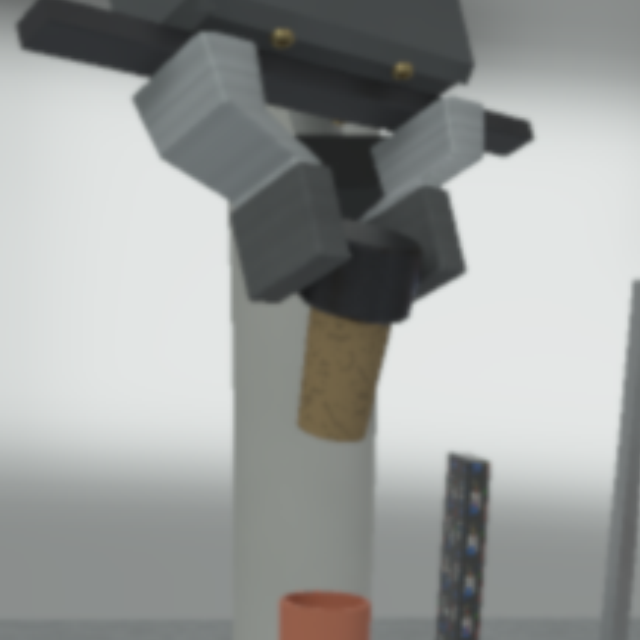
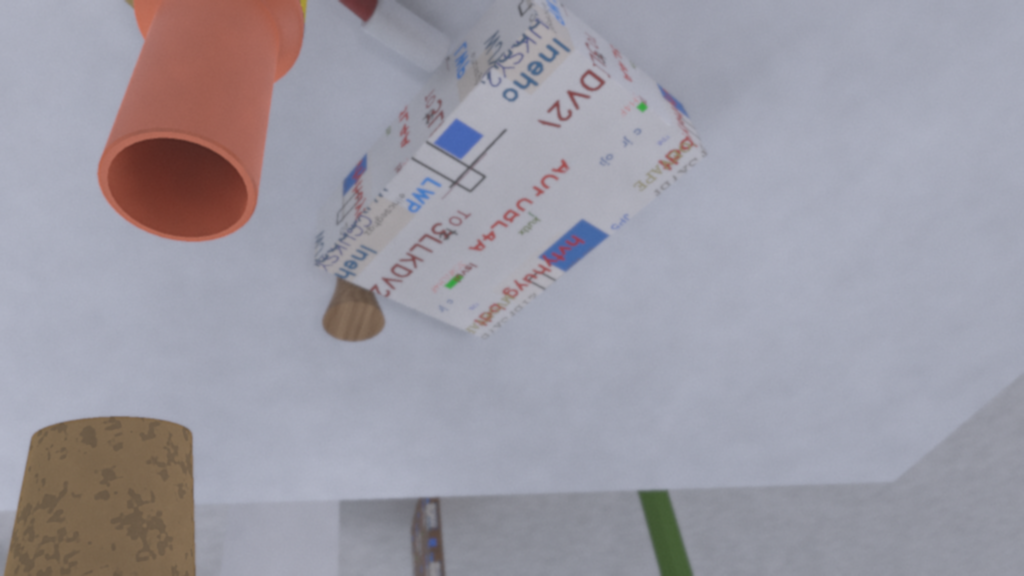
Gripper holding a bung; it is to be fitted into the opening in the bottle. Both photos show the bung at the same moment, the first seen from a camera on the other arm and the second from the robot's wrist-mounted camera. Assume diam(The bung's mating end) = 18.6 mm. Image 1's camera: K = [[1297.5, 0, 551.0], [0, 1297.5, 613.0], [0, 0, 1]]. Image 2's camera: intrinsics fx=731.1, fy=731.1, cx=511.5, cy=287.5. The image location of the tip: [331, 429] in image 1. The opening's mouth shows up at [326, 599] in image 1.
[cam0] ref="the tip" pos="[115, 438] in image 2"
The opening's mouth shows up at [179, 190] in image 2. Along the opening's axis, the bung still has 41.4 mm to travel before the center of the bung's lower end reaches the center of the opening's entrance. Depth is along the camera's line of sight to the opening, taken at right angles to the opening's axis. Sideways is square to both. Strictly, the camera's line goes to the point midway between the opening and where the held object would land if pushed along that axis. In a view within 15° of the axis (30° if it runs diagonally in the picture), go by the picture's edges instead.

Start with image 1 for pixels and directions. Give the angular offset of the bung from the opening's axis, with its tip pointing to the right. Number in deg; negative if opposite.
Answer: -7

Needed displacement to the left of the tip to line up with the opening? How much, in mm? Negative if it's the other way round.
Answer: -0.4

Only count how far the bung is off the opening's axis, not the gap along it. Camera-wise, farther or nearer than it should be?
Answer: Nearer

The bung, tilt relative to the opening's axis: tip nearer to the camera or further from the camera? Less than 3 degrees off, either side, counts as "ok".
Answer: Further

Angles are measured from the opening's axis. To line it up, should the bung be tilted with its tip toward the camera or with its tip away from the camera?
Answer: Tilt it 14° with its tip toward the camera.
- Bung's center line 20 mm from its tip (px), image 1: [346, 347]
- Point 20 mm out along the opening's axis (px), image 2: [155, 289]
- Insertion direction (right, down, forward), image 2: [-0.14, -0.74, 0.66]
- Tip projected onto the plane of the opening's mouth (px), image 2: [175, 199]
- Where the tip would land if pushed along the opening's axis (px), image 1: [324, 601]
